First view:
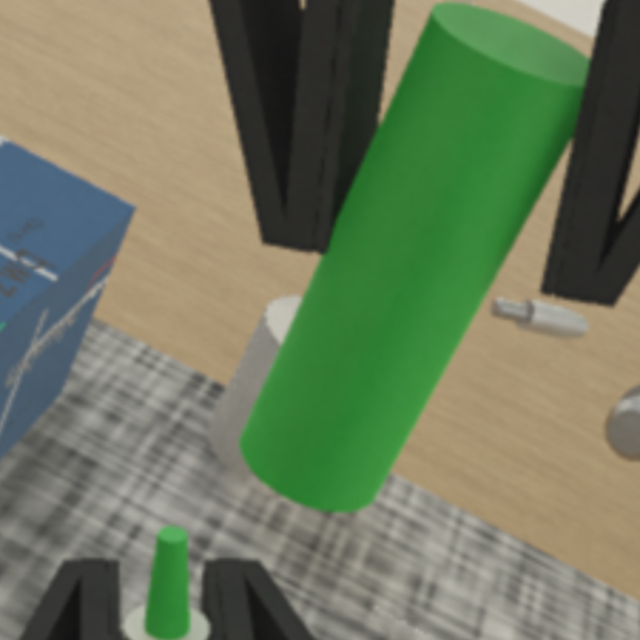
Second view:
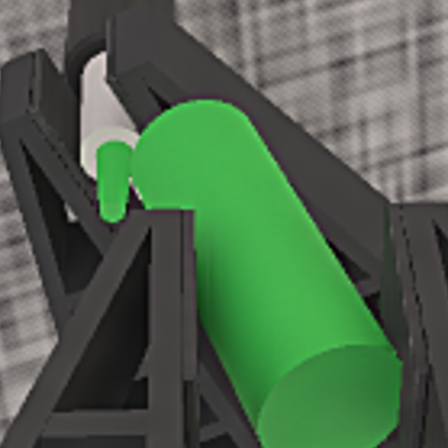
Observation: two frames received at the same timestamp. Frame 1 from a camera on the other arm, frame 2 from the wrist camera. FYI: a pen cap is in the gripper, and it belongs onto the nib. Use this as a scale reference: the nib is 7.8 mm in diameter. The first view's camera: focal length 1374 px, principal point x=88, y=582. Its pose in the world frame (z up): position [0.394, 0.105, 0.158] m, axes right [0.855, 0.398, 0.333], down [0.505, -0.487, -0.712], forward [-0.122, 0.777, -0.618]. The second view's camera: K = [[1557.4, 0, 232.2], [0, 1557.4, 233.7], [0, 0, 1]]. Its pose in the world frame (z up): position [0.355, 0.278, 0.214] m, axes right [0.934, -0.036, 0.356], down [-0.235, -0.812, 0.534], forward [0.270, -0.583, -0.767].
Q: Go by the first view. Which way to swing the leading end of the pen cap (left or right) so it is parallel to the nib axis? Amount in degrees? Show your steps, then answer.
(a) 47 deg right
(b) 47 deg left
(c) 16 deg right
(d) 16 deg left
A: Leading end at x=307, y=466
30 mm back along its center line: x=481, y=115
If it were straight, that would be at x=355, y=82
The difference has a component of 127.9 px right
At about 15.25 px/mm, that's 127.9 / 15.25 = 8.4 mm
Its rear end leans asin(8.4 / 30) = 16° that way, so its leading end points left
Answer: c
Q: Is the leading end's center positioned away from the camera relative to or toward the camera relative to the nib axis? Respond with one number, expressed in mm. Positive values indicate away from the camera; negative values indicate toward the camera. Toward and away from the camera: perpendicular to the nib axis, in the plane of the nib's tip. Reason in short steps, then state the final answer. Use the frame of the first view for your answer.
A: The first view: leading end at x=307, y=466, nib at x=172, y=534
The second view: leading end at x=193, y=155, nib at x=112, y=212
Let g be the gap along the axis, d the offset away from the first view's camera, and s the offset to the right in the first view
s ≈ 10.1 mm
In the first view it looks 6.0 mm out along the axis: 0.84 g + 0.55 d - 0.03 s = 6.0
In the second view it looks -5.4 mm out along the axis: 0.61 g - 0.73 d - 0.31 s = -5.4
Solving: g = 3.5 mm, d = 6.1 mm
Answer: +6.1
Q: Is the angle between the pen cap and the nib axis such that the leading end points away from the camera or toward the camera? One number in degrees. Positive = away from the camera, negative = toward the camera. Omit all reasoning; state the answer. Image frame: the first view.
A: +3
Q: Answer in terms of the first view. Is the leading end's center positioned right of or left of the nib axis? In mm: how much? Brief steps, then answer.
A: Leading end at x=307, y=466, nib at x=172, y=534
Gap along the axis ≈ 3.6 mm
Pushed straight on, it lands at x=302, y=504
Its miss has a component of 127.1 px right
Scale that way ≈ 12.58 px/mm
Offset = 127.1 / 12.58 = 10.1 mm
Answer: 10.1 mm right
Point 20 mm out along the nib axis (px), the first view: x=186, y=296
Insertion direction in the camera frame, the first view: [-0.02, 0.82, 0.58]
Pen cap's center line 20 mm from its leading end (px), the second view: x=266, y=287
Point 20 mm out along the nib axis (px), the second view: x=105, y=355
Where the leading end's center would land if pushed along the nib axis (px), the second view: x=193, y=133
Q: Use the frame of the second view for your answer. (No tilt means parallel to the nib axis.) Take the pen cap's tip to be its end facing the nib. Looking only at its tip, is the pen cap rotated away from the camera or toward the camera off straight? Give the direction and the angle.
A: Away from the camera, 3°
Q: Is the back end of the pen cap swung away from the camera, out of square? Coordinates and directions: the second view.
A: No
